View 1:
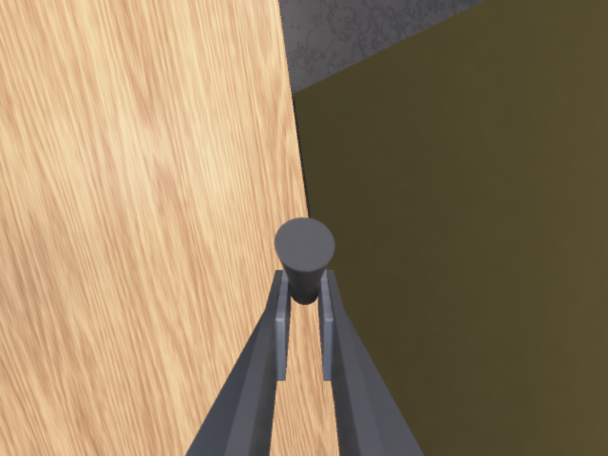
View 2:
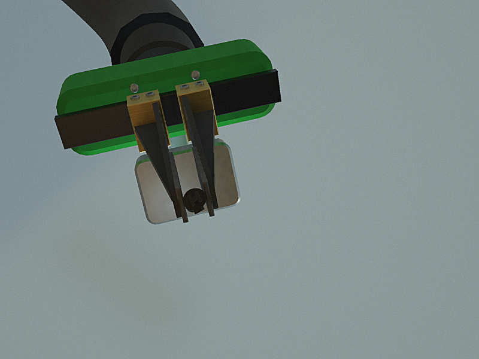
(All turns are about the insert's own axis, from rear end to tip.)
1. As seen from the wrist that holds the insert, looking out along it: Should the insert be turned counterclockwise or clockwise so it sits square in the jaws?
counterclockwise
